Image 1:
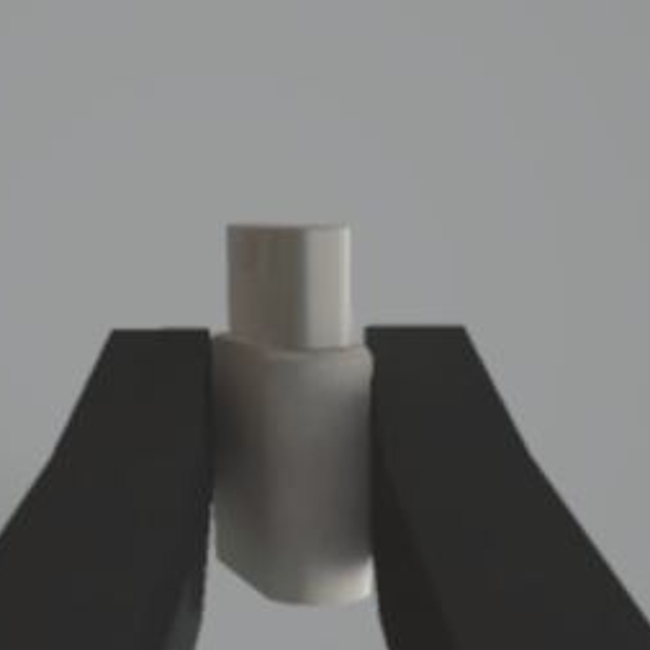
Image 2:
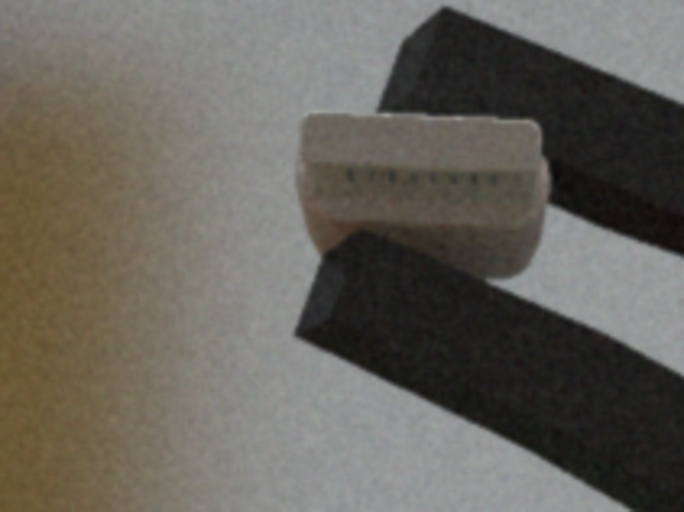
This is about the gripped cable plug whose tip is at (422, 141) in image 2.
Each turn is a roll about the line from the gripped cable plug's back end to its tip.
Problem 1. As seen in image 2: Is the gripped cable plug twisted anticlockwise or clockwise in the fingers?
Anticlockwise
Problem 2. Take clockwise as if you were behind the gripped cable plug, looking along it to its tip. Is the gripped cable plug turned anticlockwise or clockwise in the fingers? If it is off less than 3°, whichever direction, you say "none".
Clockwise
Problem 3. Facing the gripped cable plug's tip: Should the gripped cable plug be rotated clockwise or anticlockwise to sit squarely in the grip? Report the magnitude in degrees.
Clockwise, 19°
